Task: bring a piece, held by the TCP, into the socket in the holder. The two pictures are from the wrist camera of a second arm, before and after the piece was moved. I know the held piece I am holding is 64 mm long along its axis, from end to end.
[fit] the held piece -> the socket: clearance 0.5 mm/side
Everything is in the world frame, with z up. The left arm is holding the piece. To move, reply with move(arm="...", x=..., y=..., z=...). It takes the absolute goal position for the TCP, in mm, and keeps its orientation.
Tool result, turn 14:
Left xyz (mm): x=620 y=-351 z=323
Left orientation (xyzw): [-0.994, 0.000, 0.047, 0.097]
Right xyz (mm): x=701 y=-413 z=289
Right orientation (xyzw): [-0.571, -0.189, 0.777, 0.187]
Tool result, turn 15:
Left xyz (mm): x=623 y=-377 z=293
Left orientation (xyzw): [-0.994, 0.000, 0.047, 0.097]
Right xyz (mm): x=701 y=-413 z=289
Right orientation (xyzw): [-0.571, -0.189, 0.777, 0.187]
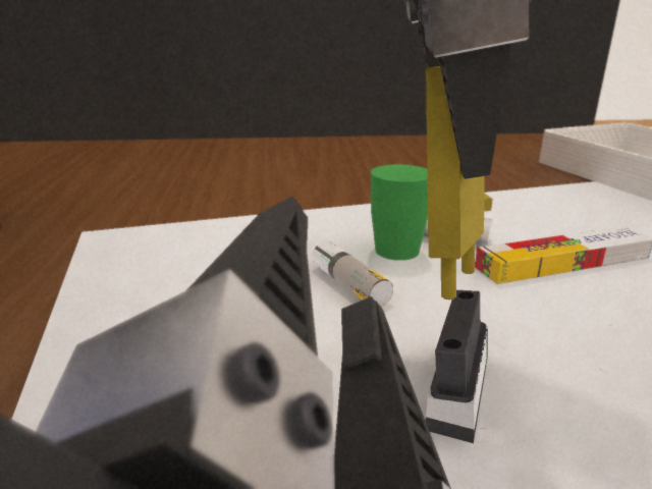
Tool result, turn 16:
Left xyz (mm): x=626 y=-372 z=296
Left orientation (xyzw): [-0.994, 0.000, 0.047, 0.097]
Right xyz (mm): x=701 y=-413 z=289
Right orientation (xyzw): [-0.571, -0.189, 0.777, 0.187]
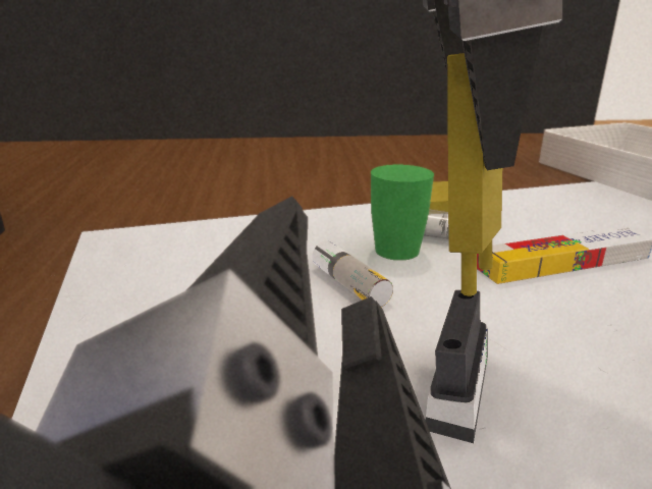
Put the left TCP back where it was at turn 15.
move(arm="left", x=623, y=-377, z=293)
